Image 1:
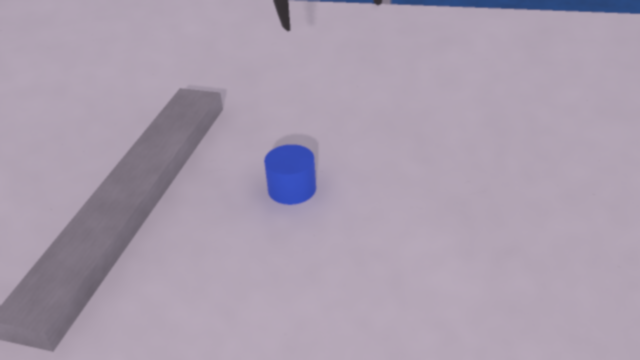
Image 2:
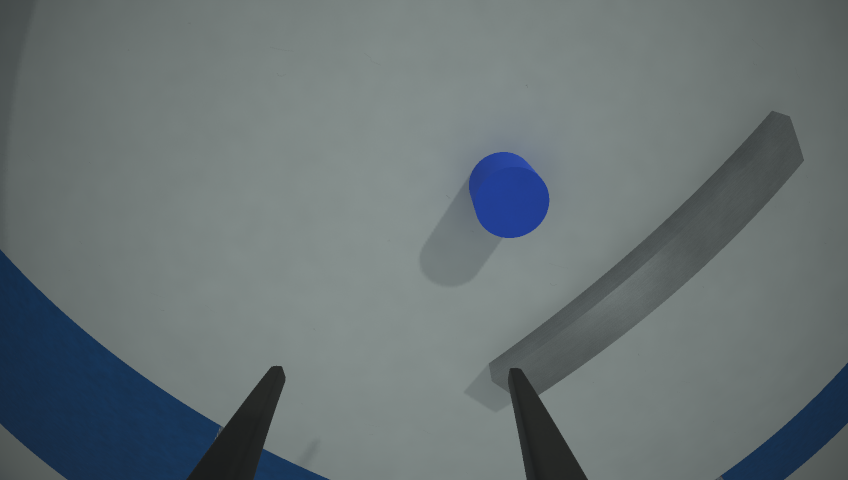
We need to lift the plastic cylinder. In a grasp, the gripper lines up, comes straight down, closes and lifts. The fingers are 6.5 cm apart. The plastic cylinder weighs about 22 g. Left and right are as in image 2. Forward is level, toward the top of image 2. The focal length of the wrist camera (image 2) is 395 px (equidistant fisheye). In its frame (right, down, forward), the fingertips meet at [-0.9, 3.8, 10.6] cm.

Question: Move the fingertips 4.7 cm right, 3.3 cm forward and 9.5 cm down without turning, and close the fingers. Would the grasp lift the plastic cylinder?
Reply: No

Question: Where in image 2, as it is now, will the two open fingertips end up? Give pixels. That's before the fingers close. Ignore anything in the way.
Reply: [438, 166] and [575, 168]

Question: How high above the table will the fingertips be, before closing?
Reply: 1.8 cm

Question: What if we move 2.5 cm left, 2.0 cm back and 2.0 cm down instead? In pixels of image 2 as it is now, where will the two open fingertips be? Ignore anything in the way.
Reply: [247, 367] and [420, 374]

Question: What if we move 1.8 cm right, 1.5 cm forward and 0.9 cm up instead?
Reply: [328, 360] and [589, 353]

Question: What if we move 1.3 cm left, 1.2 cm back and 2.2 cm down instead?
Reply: [275, 349] and [457, 352]
